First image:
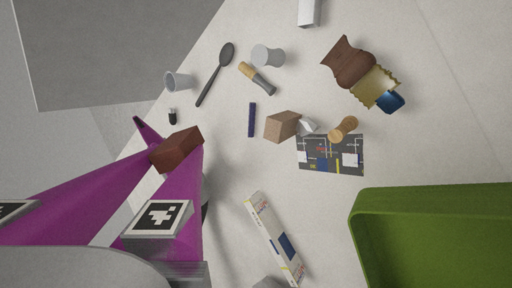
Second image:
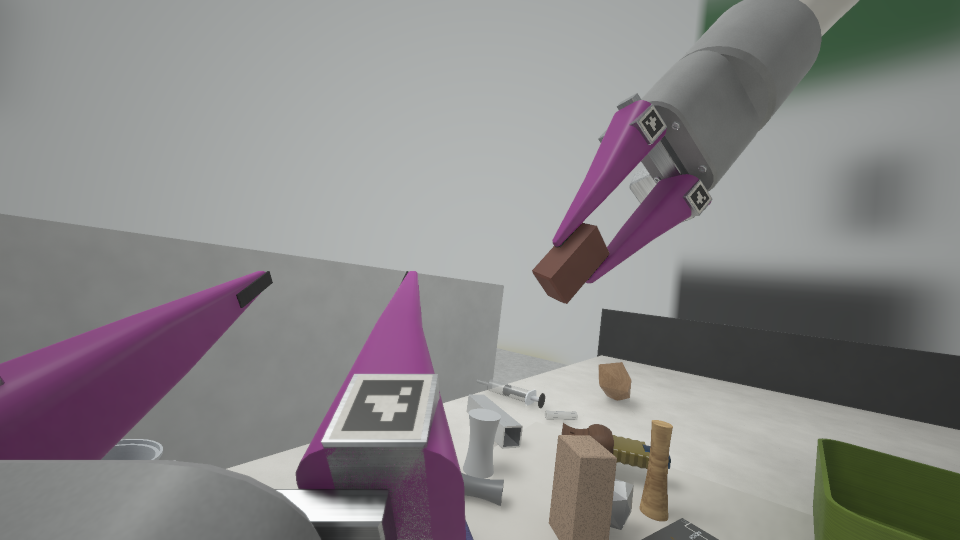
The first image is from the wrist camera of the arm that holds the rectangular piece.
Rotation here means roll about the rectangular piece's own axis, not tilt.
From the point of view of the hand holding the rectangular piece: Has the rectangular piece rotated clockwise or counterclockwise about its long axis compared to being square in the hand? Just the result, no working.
counterclockwise

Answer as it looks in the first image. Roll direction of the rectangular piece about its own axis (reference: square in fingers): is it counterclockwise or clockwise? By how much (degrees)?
19° counterclockwise

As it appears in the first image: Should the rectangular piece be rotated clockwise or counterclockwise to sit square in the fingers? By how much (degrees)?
19° clockwise
